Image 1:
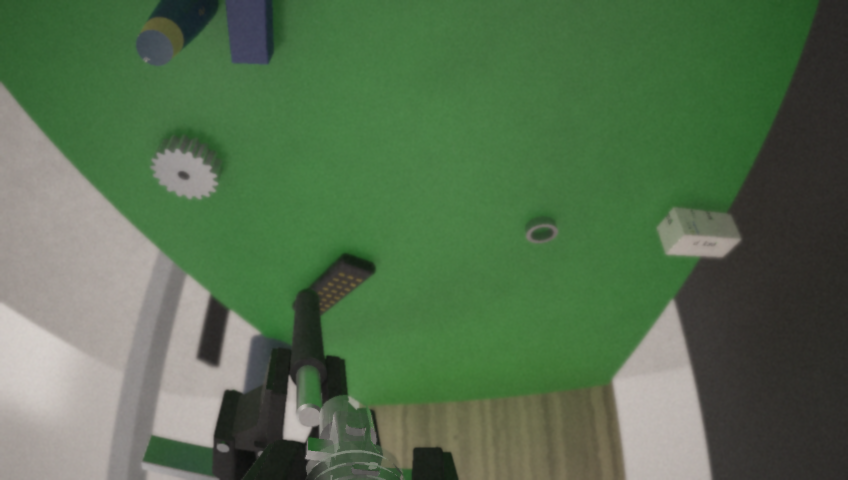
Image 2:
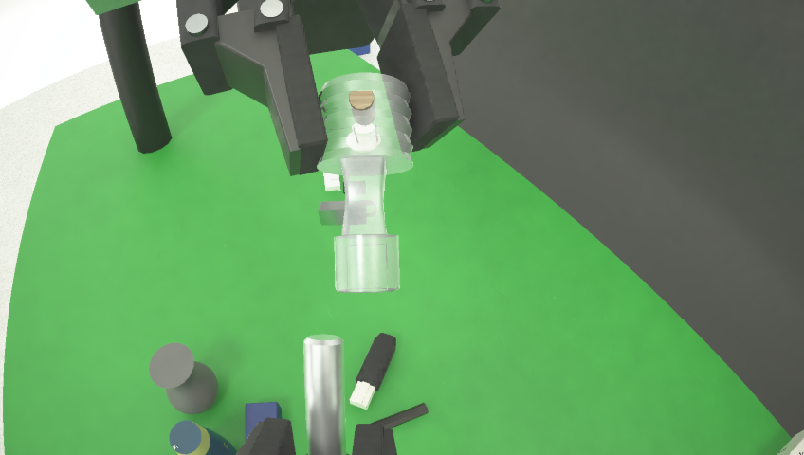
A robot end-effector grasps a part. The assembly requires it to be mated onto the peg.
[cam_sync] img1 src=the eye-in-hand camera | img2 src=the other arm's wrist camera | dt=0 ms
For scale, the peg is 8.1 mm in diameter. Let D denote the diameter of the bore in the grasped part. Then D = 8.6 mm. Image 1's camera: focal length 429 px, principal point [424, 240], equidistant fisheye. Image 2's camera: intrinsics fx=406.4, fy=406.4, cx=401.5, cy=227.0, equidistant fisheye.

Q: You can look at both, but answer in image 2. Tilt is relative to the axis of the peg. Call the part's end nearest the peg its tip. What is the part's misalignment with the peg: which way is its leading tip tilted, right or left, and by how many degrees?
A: Right, 2 degrees

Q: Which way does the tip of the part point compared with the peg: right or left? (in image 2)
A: Right

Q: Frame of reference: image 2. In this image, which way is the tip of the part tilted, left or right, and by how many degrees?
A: Right, 2 degrees

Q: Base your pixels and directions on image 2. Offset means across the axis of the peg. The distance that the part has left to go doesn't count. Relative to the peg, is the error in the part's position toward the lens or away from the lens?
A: Away from the lens

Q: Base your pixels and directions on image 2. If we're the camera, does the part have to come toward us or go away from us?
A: toward us

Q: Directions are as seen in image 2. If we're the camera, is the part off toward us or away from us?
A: away from us

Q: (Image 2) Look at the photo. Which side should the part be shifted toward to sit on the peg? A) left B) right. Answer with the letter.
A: A

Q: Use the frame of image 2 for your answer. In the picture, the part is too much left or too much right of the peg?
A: Too much right
